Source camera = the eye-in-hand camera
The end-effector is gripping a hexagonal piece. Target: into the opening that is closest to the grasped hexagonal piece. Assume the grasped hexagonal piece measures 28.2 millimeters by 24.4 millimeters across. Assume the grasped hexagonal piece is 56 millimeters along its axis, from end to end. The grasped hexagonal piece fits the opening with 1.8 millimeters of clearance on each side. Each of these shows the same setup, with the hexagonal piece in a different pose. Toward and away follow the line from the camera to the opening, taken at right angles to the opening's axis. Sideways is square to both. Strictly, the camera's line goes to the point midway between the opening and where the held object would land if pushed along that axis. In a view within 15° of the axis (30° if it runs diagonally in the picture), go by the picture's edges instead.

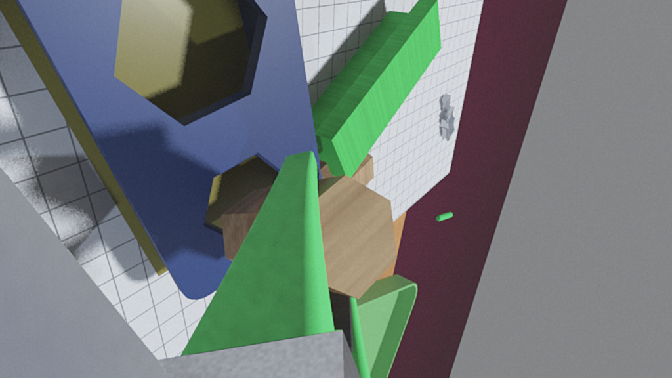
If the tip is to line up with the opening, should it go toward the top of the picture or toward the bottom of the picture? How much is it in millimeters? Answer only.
up, 6 mm
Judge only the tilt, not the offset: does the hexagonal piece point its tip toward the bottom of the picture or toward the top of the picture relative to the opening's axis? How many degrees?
down, 13.8°
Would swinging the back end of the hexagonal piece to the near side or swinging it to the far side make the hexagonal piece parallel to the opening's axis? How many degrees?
far side, 30.3°
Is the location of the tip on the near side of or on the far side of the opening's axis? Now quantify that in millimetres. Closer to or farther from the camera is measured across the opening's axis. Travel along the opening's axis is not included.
far side, 5 mm
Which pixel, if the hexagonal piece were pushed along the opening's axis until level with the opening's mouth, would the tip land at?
(243, 218)

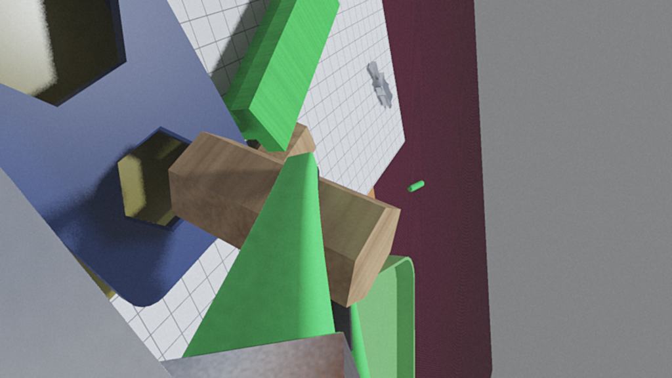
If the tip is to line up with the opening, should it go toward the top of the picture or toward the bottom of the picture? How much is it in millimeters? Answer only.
down, 4 mm
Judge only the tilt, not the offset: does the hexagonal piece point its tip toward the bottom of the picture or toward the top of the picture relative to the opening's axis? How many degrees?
up, 10.6°
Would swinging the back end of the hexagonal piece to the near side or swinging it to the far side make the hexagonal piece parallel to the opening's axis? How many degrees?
near side, 13.9°
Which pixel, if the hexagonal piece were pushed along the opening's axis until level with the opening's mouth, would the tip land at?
(168, 167)

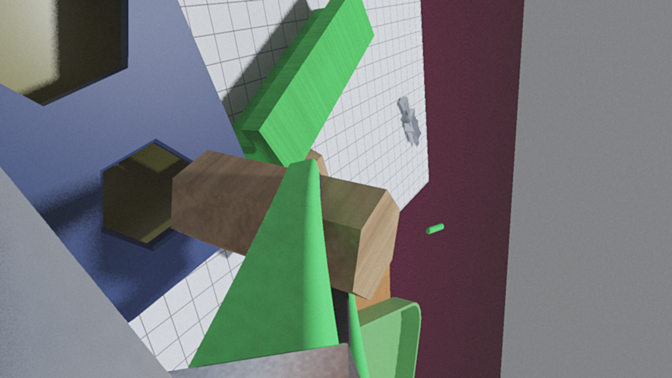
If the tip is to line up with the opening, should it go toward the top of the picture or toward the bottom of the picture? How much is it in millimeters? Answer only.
down, 6 mm
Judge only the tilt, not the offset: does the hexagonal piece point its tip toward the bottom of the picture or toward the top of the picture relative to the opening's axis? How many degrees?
down, 5.8°
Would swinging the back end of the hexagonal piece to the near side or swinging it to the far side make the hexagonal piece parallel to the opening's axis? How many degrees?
near side, 13.2°
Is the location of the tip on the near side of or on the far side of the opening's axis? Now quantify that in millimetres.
far side, 8 mm
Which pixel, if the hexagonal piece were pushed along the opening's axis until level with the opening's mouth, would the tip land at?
(185, 188)

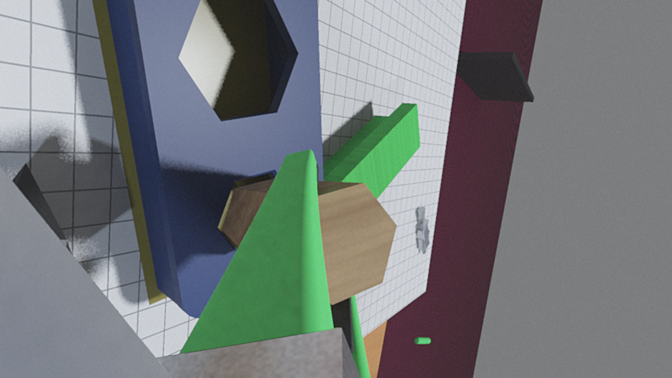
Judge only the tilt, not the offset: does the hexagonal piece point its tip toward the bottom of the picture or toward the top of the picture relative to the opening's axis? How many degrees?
down, 2.6°
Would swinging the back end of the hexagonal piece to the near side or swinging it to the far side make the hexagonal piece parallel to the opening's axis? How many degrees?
far side, 19.9°
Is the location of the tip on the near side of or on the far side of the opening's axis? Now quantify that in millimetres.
near side, 4 mm
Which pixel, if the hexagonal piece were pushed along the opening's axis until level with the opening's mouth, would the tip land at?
(249, 213)

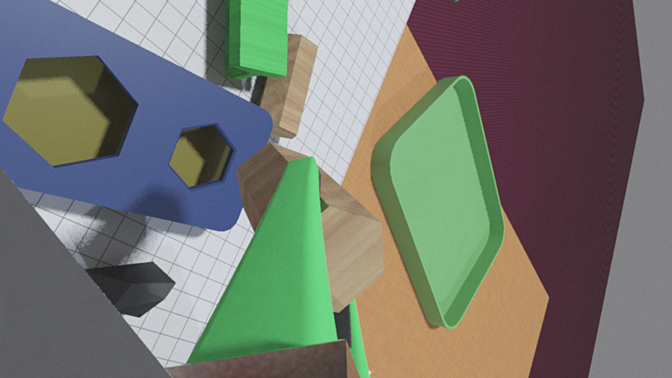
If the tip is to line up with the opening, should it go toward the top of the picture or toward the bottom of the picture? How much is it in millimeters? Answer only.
down, 2 mm
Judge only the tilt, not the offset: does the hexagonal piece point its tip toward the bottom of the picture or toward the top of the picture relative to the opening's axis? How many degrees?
up, 12.7°
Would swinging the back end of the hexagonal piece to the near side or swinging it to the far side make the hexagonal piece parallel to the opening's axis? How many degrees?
far side, 17.2°
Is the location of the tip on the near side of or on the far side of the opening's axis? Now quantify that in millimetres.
near side, 7 mm
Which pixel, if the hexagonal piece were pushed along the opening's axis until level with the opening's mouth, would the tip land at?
(191, 148)

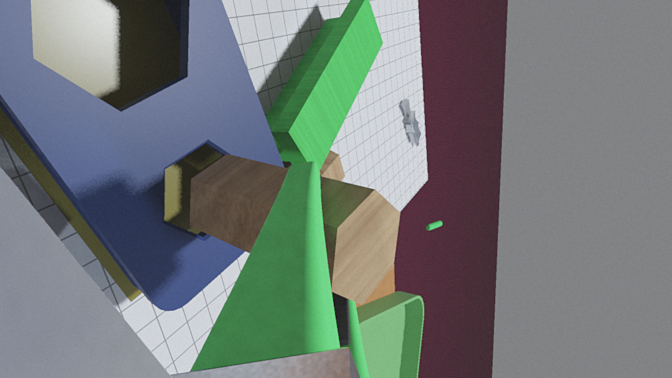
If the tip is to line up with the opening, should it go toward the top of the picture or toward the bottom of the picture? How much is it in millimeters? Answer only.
0 mm
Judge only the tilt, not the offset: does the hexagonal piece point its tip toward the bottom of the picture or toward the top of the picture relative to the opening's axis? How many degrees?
0.0°
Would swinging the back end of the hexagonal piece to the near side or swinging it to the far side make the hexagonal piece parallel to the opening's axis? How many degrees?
0.0°
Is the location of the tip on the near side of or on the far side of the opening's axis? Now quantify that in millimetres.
0 mm
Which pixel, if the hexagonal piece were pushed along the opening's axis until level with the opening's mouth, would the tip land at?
(206, 191)
